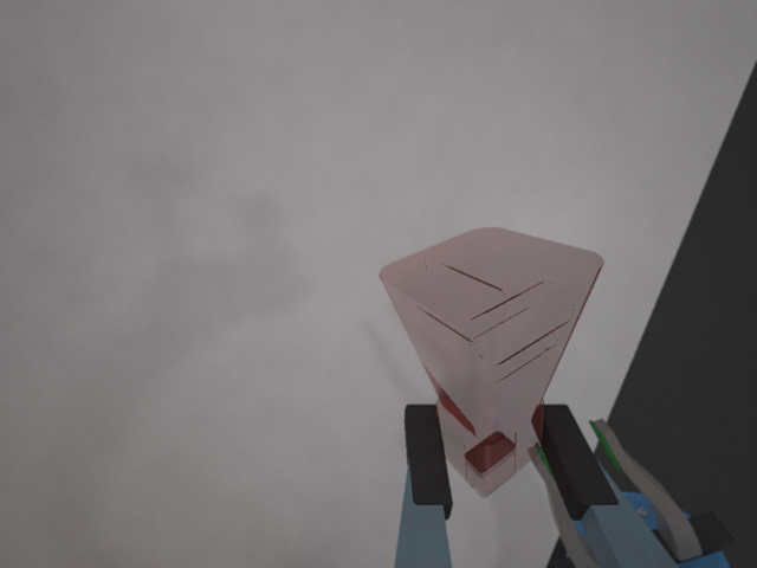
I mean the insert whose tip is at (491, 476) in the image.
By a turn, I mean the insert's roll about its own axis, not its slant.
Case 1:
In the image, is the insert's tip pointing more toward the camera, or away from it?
Away
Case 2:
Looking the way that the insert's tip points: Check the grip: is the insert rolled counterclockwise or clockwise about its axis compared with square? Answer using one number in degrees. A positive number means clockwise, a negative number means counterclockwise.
-30.3
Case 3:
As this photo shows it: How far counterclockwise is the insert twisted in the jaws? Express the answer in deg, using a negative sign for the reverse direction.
+30.3
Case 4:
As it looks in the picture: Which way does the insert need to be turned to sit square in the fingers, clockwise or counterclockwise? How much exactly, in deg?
30.3° clockwise
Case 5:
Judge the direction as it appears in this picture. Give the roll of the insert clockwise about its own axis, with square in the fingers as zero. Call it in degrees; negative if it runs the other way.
-30.3
